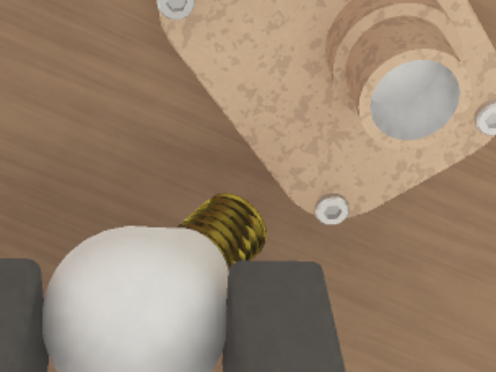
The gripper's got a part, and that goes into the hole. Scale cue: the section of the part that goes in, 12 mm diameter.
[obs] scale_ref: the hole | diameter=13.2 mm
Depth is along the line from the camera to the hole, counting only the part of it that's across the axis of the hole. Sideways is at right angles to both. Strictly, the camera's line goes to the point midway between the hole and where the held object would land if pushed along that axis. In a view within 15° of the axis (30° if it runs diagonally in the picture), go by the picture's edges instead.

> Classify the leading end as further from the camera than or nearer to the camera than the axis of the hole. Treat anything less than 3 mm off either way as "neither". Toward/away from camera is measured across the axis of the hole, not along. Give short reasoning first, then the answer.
Leading end at [236, 223], hole at [414, 101]
Gap along the axis ≈ 6.0 mm
Pushed straight in, it lands at [233, 203]
Its miss has a component of 47.5 px further from the camera
Scale that way ≈ 5.46 px/mm
Offset = 47.5 / 5.46 = 8.7 mm
Final answer: further
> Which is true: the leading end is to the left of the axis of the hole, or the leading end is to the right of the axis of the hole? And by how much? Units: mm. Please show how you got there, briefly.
Leading end at [236, 223], hole at [414, 101]
Gap along the axis ≈ 6.0 mm
Pushed straight in, it lands at [233, 203]
Its miss has a component of 201.0 px to the left
Scale that way ≈ 6.52 px/mm
Offset = 201.0 / 6.52 = 30.8 mm
Final answer: left, 30.8 mm
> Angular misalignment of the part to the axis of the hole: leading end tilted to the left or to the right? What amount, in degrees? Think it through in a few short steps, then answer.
Leading end at [236, 223]
30 mm back along its center line: [123, 330]
If it were straight, that would be at [249, 350]
The difference has a component of 119.2 px to the left
At about 7.24 px/mm, that's 119.2 / 7.24 = 16.5 mm
Its tail end leans asin(16.5 / 30) = 33° that way, so its leading end points to the right
Final answer: right, 33°
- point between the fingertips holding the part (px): [135, 311]
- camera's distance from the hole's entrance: 14.3 cm
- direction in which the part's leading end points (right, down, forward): [0.59, -0.53, 0.61]
